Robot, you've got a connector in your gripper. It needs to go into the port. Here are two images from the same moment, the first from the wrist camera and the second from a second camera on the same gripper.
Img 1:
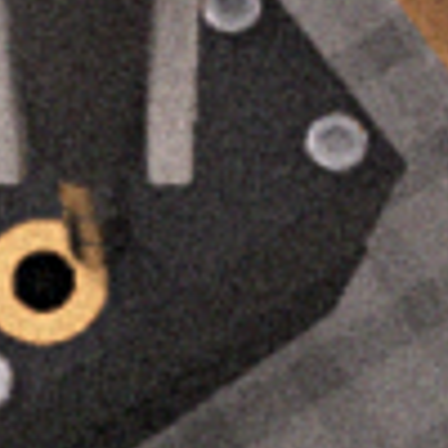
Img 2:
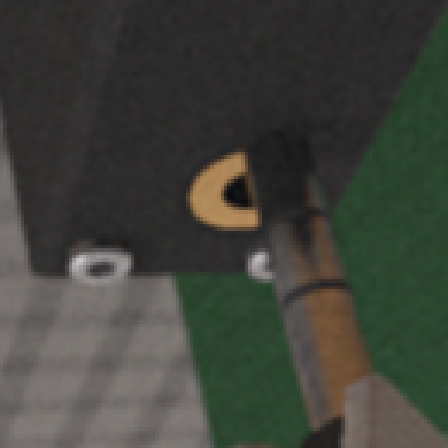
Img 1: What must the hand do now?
Shift the connector 6.0 mm left and 3.0 mm closer to the camera. Then guide it straight in.
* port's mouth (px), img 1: [43, 281]
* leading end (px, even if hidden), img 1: [98, 242]
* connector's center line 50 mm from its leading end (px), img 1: [80, 22]
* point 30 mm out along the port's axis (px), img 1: [20, 184]
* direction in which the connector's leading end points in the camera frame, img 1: [0.00, 0.25, 0.97]
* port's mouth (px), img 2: [255, 189]
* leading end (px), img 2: [274, 146]
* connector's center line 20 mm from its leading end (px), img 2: [326, 334]
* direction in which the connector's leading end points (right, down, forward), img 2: [-0.26, -0.88, 0.40]
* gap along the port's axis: 0.2 mm
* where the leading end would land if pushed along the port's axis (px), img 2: [273, 145]
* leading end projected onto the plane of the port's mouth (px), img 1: [98, 242]
